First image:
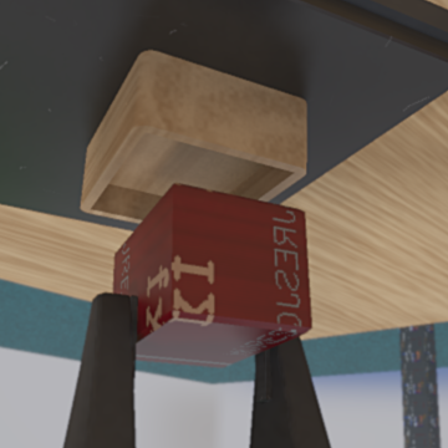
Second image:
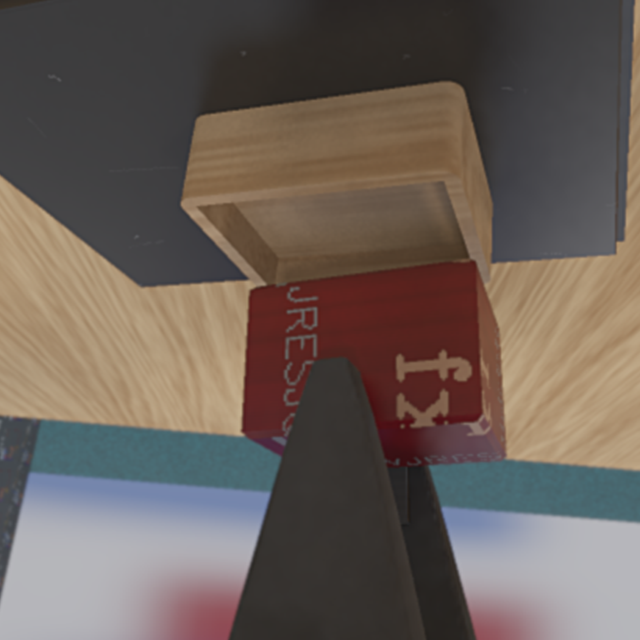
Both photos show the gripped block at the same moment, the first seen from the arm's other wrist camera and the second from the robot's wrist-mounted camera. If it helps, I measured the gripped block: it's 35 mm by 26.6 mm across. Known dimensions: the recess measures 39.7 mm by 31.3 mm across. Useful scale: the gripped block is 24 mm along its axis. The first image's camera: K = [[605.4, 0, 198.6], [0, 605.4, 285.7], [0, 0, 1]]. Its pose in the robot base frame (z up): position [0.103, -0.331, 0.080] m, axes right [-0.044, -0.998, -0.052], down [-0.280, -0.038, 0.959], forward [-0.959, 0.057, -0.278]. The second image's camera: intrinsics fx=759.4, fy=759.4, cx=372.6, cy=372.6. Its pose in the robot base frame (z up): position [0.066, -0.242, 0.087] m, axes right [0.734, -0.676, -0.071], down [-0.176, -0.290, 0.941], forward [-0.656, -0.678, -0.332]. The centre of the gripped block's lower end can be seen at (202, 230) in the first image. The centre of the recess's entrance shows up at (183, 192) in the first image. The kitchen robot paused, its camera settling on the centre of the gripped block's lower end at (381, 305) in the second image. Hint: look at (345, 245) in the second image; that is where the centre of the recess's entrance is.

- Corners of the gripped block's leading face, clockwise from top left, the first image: (176, 182), (298, 208), (221, 265), (119, 249)
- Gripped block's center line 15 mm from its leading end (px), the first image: (202, 300)
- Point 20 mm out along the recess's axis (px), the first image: (177, 280)
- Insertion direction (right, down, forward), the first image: [0.05, -0.96, 0.28]
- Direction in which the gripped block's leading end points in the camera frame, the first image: [0.00, -0.95, 0.33]
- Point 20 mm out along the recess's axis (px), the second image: (335, 356)
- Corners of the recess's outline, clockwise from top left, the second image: (195, 206), (444, 180), (477, 279), (274, 292)
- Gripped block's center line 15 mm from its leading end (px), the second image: (382, 393)
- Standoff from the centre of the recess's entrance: 1.06 cm
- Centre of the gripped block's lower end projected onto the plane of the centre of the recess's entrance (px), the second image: (386, 248)
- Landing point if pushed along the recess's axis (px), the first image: (204, 183)

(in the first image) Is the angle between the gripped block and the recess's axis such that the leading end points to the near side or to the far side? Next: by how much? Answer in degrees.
3 degrees to the far side

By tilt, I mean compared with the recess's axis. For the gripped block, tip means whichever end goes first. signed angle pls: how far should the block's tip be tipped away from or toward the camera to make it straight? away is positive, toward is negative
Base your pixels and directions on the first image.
-3°

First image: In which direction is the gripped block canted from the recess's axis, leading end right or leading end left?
Left

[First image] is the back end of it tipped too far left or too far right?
right

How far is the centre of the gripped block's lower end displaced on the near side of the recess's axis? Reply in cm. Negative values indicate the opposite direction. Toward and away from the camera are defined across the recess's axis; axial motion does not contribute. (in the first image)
0.52

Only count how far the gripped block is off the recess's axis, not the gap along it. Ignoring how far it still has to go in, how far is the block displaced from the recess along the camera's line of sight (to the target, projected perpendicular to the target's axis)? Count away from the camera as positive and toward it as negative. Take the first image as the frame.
-5.2 mm

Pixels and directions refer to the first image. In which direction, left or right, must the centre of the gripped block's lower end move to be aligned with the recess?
Left

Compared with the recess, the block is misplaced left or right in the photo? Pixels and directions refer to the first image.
Right

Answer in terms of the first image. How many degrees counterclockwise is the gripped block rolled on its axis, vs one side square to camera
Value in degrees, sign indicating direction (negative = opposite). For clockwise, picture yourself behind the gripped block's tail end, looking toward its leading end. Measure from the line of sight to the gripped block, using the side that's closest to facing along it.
-24
